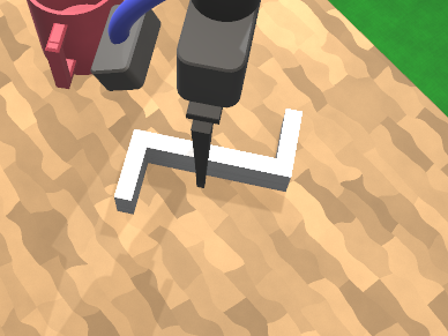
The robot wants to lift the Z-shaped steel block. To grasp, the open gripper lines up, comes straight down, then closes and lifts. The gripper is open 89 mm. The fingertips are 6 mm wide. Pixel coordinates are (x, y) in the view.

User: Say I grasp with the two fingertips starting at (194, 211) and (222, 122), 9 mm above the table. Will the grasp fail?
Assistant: No.
